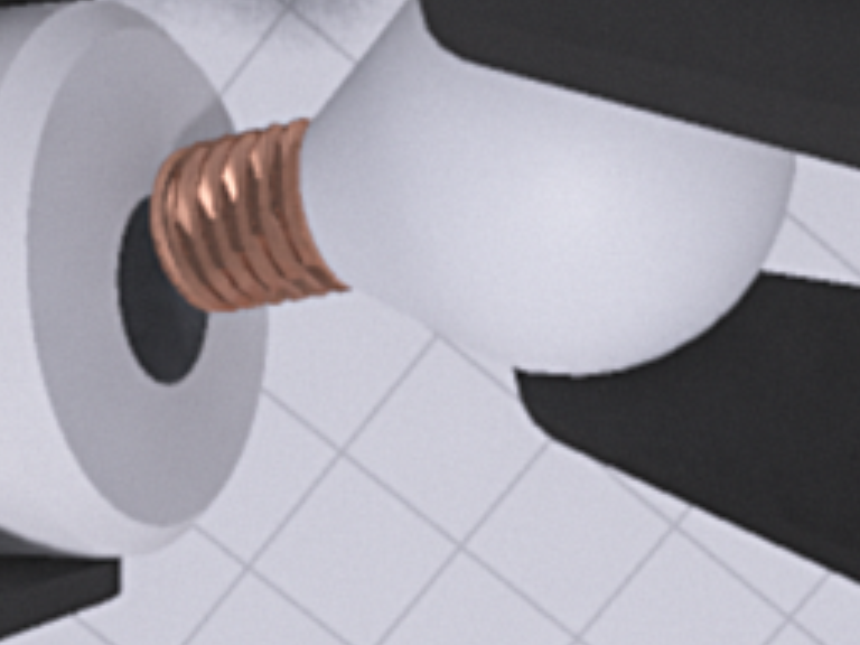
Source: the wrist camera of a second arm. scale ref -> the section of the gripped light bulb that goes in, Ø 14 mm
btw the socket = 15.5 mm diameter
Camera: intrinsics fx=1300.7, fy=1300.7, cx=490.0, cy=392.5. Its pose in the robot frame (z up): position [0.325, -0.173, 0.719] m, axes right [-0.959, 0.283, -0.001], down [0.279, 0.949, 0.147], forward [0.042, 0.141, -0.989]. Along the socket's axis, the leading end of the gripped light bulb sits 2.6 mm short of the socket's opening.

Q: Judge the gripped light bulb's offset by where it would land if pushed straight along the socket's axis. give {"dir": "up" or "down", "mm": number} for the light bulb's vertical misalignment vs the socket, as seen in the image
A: {"dir": "up", "mm": 4.6}
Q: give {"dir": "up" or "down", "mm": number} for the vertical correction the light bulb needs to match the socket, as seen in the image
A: {"dir": "down", "mm": 4.6}
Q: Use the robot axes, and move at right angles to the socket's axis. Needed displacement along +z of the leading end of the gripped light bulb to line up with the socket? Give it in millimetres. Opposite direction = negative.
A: 1.9
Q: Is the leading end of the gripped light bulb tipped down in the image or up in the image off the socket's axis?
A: down
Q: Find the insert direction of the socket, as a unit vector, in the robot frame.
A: [0.95, -0.23, -0.24]
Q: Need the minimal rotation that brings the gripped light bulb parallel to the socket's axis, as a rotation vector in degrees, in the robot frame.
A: [-4, -9, -7]
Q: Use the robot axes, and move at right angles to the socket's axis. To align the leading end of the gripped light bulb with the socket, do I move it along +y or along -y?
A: +y
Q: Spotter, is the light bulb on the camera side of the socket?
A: No
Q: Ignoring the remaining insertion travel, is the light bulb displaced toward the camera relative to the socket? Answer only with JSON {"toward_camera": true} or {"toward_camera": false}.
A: {"toward_camera": false}
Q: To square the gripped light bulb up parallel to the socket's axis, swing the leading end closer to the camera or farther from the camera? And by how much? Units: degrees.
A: closer, 10°
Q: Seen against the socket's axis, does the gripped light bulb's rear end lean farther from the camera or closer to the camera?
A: closer
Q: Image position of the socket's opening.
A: [166, 289]
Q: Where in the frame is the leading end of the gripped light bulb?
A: [202, 230]
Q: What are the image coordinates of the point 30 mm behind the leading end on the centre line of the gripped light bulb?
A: [544, 159]
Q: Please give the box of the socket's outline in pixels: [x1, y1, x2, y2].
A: [116, 192, 209, 385]
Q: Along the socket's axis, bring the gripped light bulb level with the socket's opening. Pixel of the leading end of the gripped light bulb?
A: [173, 232]
